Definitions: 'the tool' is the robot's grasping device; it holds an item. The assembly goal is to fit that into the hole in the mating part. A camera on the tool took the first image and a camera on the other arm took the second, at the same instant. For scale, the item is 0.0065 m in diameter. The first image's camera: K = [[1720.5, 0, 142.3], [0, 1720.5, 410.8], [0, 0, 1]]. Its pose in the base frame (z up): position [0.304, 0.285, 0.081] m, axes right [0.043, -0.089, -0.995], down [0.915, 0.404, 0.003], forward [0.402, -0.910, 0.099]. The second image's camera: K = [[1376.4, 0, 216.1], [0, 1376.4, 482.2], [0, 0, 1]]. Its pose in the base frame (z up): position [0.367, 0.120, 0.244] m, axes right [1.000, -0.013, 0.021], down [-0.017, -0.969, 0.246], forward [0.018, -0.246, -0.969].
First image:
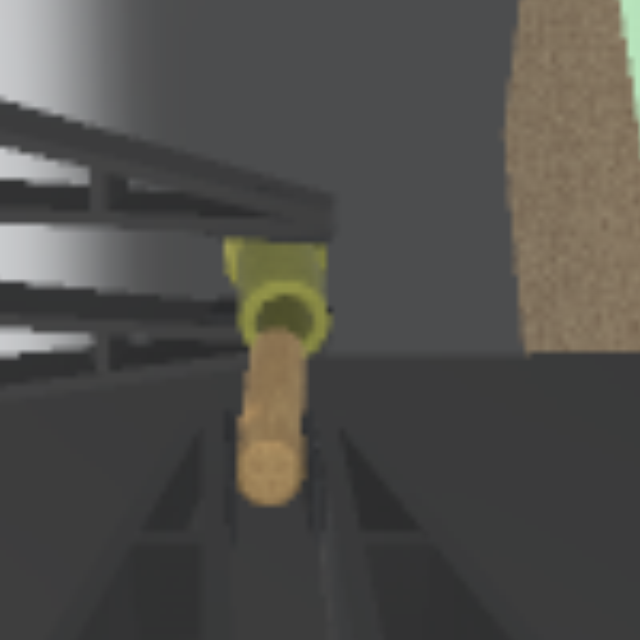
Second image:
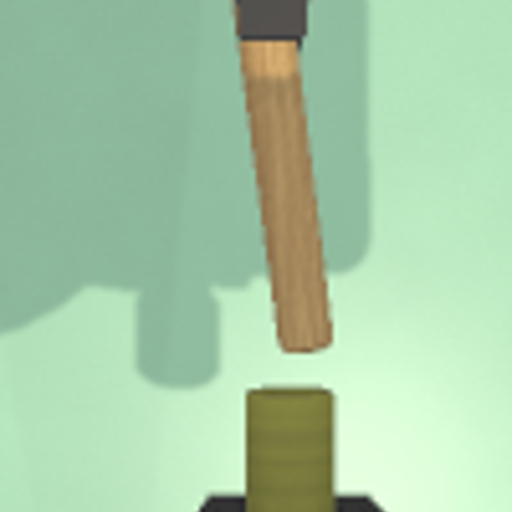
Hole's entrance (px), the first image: [284, 323]
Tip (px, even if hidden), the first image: [277, 353]
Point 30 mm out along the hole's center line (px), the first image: [297, 425]
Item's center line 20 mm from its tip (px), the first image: [274, 400]
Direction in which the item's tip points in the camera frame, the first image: [0.09, -0.28, 0.96]
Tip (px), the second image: [307, 349]
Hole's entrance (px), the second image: [289, 391]
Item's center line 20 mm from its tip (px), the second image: [284, 175]
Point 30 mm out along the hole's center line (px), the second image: [288, 128]
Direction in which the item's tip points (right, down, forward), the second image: [0.14, 0.96, 0.25]
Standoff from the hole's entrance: 5.0 mm
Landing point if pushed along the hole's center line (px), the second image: [307, 392]
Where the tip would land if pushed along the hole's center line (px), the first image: [275, 338]

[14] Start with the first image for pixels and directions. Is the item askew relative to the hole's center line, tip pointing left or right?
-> Right

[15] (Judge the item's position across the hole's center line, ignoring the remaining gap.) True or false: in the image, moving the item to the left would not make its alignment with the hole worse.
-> False

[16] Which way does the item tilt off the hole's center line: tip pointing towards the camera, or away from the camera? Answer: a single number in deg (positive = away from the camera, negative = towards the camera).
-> 8

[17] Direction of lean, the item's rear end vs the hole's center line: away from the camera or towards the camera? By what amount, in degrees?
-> 8° towards

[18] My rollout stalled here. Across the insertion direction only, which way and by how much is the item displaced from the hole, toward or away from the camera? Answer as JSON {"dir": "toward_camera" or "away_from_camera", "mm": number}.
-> {"dir": "away_from_camera", "mm": 1.8}

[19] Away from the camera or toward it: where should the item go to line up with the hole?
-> Toward it
